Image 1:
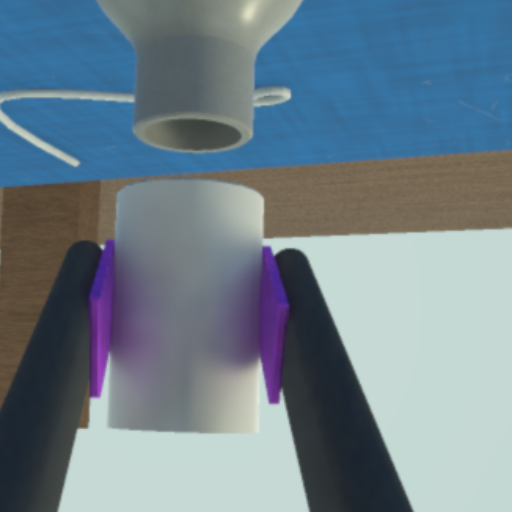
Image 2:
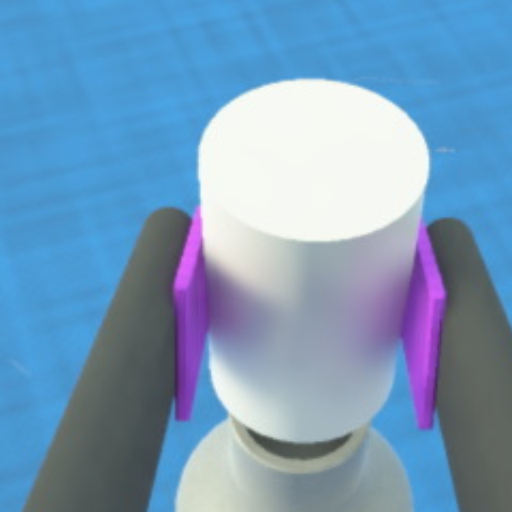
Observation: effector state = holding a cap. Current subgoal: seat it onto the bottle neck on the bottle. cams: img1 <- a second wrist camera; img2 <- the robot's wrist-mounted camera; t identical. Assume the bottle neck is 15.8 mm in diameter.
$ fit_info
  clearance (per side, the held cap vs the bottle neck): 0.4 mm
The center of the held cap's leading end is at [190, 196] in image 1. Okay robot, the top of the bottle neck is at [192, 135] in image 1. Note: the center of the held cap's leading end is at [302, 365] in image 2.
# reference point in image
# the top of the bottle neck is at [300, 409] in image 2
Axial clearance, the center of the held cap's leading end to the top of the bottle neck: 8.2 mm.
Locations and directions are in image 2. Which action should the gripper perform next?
It's lined up and straight, so guide it straight on.
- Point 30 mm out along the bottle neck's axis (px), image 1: [184, 363]
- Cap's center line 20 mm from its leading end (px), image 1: [185, 350]
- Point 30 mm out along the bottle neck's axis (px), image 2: [310, 223]
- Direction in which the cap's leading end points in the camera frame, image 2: [-0.03, 0.63, 0.78]
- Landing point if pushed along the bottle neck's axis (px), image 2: [300, 408]
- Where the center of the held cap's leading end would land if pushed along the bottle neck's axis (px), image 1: [192, 135]
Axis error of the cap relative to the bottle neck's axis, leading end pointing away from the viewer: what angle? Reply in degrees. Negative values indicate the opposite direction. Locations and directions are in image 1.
0
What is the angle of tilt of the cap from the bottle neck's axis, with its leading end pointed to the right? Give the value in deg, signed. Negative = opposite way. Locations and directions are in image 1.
0
